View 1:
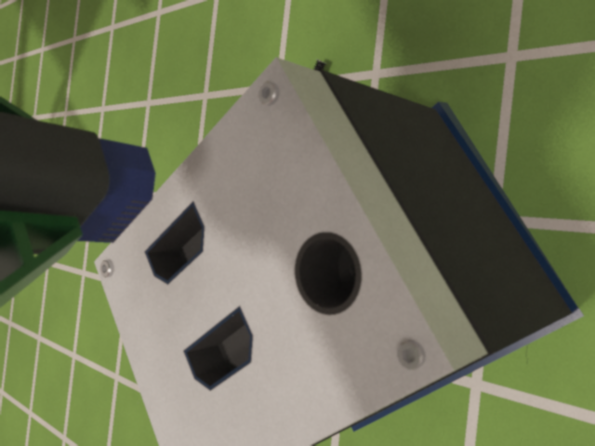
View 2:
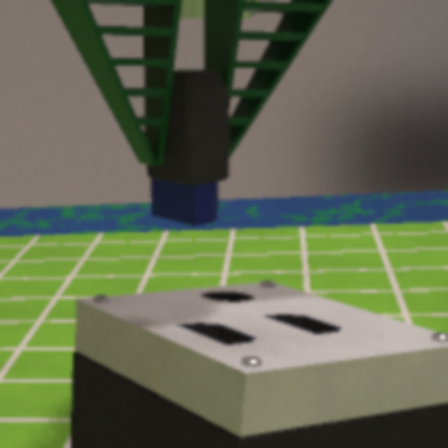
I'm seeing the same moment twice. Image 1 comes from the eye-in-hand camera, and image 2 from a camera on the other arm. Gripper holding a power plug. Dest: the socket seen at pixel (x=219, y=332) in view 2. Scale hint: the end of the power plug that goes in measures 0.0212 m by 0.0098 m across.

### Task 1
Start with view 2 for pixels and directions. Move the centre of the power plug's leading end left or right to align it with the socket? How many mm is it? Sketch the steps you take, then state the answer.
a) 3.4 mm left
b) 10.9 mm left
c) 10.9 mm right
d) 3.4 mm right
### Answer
Tip at (187, 218), socket at (219, 332)
Gap along the axis ≈ 26.4 mm
Pushed straight in, it lands at (180, 315)
Its miss has a component of 40.3 px left
Scale that way ≈ 3.7 px/mm
Offset = 40.3 / 3.7 = 10.9 mm
Answer: c
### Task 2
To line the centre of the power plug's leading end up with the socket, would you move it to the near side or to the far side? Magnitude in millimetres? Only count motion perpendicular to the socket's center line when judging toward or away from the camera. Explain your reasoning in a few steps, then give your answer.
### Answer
View 2: tip at (187, 218), socket at (219, 332)
View 1: tip at (127, 201), socket at (176, 247)
Let g be the gap along the axis, d the offset away from view 2's camera, and s the offset to the right in view 2
s ≈ -10.9 mm
In view 2 it looks 29.8 mm out along the axis: 0.97 g + 0.24 d = 29.8
In view 1 it looks 8.9 mm out along the axis: 0.78 g - 0.62 d + 0.05 s = 8.9
Solving: g = 26.3 mm, d = 17.9 mm
Answer: Near side, 17.9 mm
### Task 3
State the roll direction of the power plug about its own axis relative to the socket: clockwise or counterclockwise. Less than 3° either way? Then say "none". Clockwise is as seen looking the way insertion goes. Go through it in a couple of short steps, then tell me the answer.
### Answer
Across its tip, its midline runs from (171, 221) to (202, 216)
Matched to the socket, that would run from (171, 221) to (202, 216)
So it's rolled about 0°
Answer: none
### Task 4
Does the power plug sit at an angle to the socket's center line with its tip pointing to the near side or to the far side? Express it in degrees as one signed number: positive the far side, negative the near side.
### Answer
3
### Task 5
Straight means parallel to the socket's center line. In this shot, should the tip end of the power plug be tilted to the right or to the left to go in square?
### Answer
It should be tilted to the left.
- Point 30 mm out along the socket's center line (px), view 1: (61, 253)
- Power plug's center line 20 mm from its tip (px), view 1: (19, 189)
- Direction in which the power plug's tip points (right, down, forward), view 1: [0.66, 0.07, 0.74]
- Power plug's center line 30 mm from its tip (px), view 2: (186, 99)
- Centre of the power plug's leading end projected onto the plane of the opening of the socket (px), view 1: (226, 204)
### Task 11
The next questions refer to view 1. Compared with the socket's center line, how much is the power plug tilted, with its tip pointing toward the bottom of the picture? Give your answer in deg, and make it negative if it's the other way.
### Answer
4
